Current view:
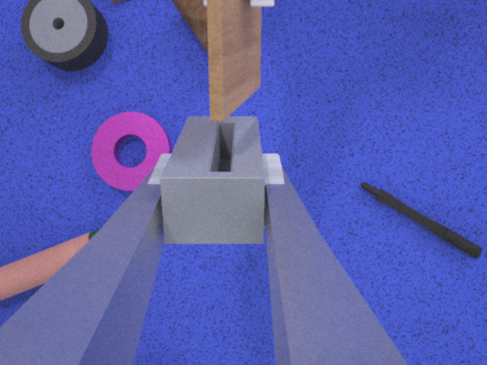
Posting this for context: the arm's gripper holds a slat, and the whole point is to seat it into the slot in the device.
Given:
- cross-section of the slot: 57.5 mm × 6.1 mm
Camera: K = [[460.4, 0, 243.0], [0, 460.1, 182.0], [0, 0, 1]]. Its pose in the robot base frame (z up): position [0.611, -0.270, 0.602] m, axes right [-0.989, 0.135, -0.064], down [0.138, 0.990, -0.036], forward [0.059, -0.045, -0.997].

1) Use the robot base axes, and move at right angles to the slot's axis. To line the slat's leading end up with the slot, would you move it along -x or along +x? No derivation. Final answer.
+x

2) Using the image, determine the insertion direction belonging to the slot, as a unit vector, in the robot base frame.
[0.15, 0.90, -0.41]

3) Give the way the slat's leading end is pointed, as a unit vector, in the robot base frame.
[0.15, 0.90, -0.41]

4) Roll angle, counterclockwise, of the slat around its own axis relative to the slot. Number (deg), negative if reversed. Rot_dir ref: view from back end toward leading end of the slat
-13

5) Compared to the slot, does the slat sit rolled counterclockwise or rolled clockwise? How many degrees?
13 deg clockwise

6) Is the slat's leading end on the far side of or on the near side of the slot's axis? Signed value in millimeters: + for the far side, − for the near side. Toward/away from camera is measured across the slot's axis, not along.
2.1

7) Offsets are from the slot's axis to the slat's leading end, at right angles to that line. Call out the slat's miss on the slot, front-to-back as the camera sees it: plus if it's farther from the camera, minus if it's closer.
+2.1 mm
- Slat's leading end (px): (239, 101)
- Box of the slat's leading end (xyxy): [210, 86, 260, 121]
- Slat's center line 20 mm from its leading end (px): (238, 40)
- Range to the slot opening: 16.2 cm
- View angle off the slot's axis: 73 deg
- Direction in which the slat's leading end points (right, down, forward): [0.00, 0.93, 0.38]
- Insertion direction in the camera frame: [0.00, 0.93, 0.38]
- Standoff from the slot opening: 13.8 mm
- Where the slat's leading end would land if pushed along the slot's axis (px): (239, 140)
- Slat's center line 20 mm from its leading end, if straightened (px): (238, 40)
